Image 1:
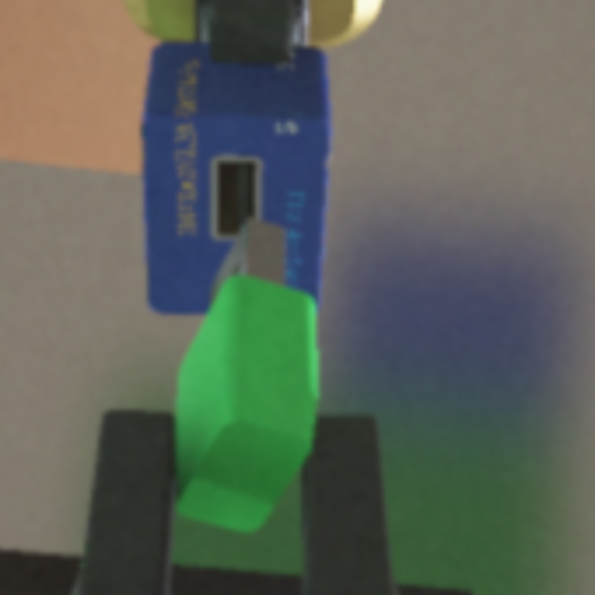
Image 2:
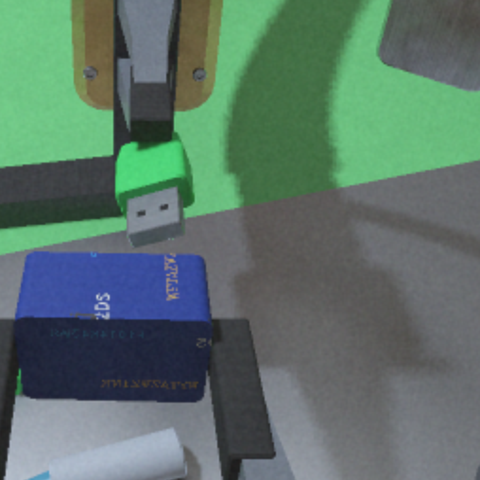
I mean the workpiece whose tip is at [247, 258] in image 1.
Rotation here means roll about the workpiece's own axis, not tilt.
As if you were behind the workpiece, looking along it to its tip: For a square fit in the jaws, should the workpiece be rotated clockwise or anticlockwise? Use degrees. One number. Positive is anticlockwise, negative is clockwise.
20.6

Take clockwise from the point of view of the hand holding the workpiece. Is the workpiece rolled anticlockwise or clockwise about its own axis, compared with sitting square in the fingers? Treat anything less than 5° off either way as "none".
clockwise

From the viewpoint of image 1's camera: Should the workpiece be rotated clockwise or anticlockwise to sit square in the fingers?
anticlockwise
